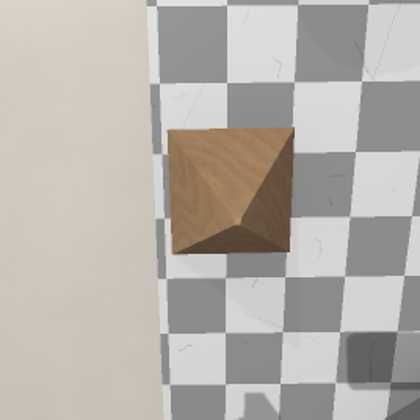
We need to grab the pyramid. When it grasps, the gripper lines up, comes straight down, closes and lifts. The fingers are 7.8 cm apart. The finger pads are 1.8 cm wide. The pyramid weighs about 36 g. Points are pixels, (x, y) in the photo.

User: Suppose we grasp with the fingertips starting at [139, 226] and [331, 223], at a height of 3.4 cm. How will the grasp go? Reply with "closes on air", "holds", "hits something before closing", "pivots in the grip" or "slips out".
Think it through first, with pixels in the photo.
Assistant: Way in: clear.
The fingers overlap it by 2.3 cm from their tips.
Width at the pads: 2.2 cm
Once gripped, the pads press on it about 25° from head-on.
Weight: about 36 g
Center of mass: [232, 199], 0.5 cm horizontally from the middle of where it's gripped
The pads can hold that.
Answer: holds
